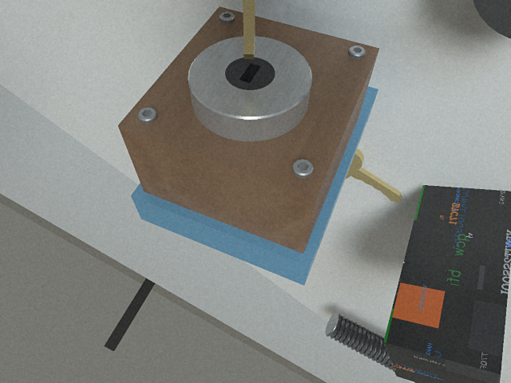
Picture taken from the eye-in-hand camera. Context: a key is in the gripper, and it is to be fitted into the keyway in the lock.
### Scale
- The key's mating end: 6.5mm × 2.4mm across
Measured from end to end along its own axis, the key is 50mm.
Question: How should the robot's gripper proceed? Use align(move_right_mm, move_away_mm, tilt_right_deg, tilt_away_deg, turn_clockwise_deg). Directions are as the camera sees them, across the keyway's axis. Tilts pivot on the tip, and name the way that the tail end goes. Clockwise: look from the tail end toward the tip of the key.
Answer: align(0.1, -0.1, 0, 0, 22)
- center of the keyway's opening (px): (250, 73)
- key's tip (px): (249, 56)
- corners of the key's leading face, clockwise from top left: (244, 53), (254, 54), (254, 59), (244, 59)
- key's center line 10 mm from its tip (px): (249, 18)
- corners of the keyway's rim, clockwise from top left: (250, 63), (261, 66), (249, 83), (238, 80)
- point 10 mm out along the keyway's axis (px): (249, 38)
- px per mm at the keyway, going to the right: 4.0
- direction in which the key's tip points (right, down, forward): [-0.01, 0.56, 0.83]
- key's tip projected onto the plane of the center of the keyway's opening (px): (249, 72)
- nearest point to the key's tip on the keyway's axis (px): (250, 56)
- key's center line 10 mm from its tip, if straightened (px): (249, 18)
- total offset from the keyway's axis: 0.2 mm
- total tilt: 0 degrees
